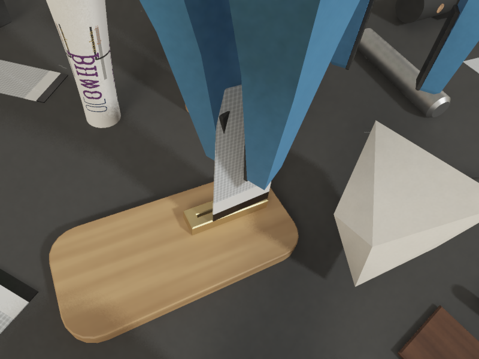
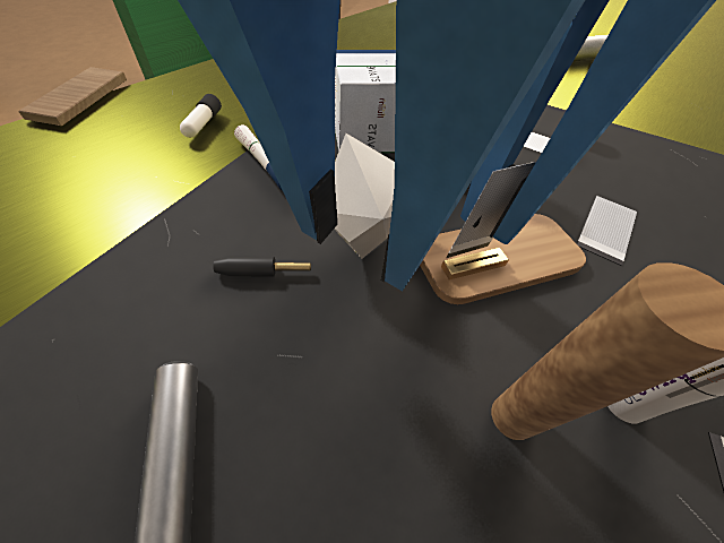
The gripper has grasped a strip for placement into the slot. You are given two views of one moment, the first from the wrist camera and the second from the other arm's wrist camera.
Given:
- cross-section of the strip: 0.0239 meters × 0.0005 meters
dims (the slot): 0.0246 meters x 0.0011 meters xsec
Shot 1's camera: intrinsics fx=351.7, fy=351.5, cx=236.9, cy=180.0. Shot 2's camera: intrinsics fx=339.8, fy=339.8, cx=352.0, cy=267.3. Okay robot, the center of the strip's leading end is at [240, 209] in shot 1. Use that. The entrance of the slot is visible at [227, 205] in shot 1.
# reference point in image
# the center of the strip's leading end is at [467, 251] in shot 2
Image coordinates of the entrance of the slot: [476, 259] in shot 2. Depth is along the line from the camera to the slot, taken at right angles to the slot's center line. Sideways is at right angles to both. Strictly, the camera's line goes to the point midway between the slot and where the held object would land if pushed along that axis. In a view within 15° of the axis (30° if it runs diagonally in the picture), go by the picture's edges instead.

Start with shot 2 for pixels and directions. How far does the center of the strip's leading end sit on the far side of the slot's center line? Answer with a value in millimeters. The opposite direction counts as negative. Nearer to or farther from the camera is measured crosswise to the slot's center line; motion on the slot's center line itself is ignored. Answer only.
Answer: 0.6
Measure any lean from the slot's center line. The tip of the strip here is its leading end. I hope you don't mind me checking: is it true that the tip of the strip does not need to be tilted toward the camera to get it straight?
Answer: No
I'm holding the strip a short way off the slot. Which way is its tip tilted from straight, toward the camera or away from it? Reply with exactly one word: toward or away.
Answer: away
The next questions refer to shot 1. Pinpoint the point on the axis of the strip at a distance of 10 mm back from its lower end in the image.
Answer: [243, 191]
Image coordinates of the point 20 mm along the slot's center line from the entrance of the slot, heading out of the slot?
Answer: [232, 171]
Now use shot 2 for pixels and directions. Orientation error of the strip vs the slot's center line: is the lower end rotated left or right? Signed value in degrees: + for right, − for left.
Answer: -4
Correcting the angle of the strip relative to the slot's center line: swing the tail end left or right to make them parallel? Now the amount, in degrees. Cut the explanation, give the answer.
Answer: Left, 4°
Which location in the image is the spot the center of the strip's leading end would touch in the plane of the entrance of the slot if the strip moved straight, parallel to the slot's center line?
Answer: [466, 254]
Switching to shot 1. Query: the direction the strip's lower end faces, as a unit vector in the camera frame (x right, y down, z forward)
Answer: [-0.07, 0.68, 0.73]
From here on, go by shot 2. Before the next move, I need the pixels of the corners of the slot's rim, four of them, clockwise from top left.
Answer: [453, 264], [497, 253], [498, 255], [455, 266]
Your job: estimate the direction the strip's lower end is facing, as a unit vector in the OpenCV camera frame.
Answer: [-0.08, 0.54, 0.84]
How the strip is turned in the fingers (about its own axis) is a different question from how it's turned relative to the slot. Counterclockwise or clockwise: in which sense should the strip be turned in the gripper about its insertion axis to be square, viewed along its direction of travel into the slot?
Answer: Counterclockwise
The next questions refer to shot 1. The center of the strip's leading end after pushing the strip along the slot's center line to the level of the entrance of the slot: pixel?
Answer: [240, 211]
